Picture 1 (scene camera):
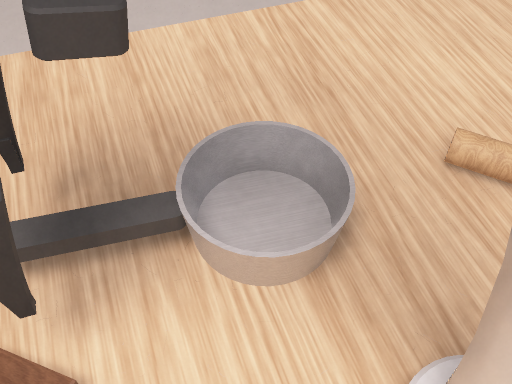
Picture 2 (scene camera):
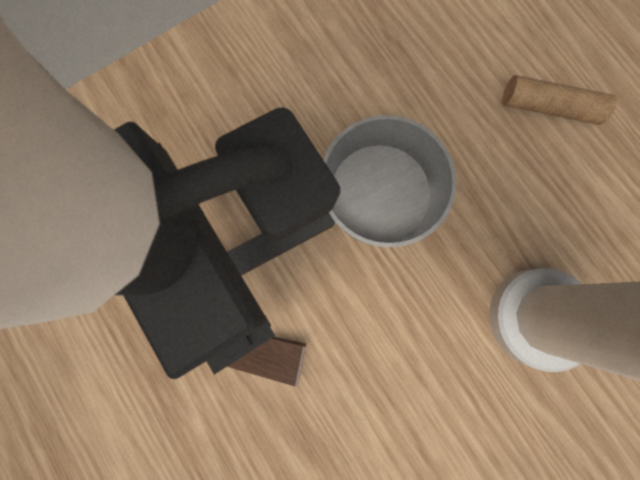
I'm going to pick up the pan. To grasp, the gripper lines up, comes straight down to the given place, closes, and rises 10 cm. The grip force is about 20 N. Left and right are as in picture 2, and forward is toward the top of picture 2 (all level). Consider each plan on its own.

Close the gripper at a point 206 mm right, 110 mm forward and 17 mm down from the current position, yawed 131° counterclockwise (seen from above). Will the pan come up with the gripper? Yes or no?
No

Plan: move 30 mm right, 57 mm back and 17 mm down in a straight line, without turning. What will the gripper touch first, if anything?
The pan

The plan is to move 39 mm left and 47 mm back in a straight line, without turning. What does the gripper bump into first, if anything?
Nothing

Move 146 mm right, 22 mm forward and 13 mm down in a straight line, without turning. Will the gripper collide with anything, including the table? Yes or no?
Yes

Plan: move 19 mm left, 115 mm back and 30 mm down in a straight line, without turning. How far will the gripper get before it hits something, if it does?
All the way

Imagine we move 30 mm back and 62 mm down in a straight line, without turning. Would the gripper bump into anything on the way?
Yes.
